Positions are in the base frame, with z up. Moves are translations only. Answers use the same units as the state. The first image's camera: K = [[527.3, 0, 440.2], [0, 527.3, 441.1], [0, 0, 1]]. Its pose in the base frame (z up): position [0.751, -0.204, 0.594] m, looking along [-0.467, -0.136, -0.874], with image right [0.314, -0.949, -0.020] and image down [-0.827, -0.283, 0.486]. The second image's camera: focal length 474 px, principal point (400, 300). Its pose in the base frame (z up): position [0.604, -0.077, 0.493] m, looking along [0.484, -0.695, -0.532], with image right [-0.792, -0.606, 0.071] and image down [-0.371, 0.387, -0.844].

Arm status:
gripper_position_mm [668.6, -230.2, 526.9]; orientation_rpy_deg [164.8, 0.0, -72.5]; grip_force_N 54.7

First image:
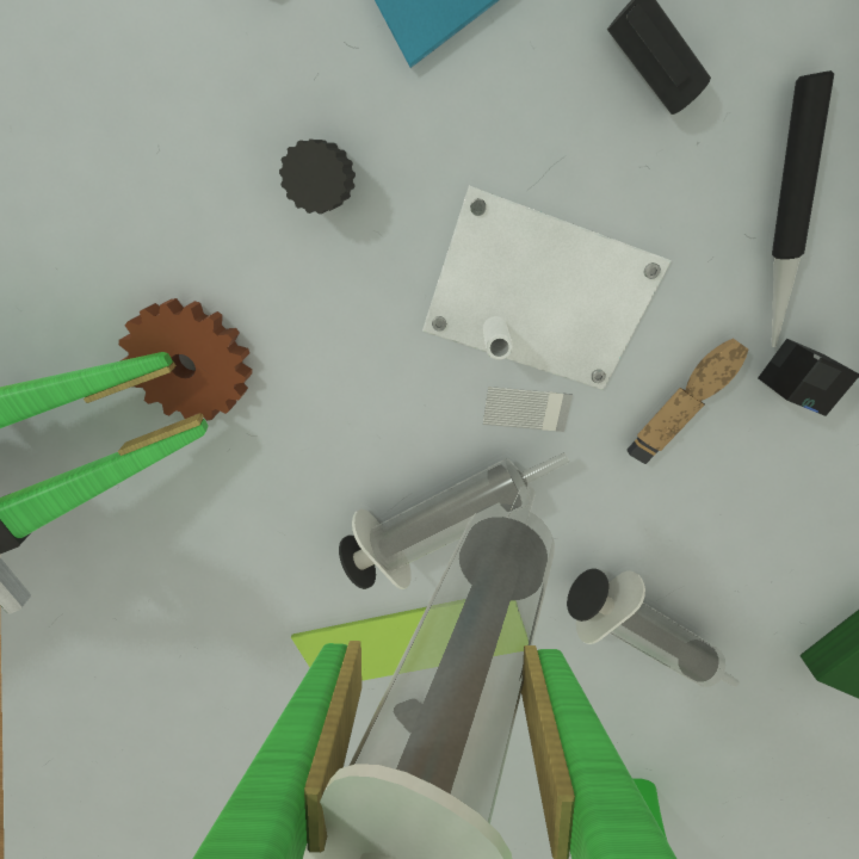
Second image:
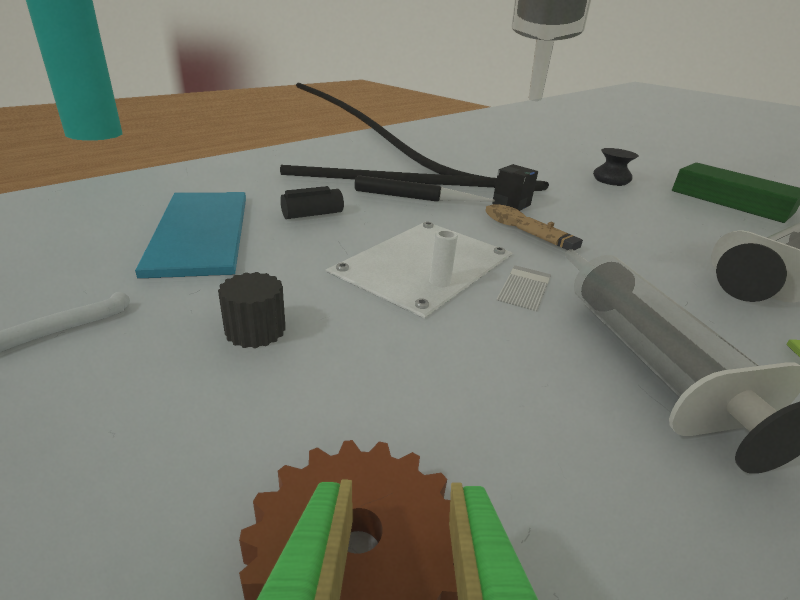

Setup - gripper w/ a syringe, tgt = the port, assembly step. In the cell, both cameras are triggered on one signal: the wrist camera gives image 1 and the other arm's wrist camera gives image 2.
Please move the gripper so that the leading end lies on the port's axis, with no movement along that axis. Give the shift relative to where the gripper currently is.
[21.7, 12.5, 0.0]

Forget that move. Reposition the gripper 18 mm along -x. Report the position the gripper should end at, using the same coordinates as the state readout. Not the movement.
[650.6, -230.2, 526.9]

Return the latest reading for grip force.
54.7 N
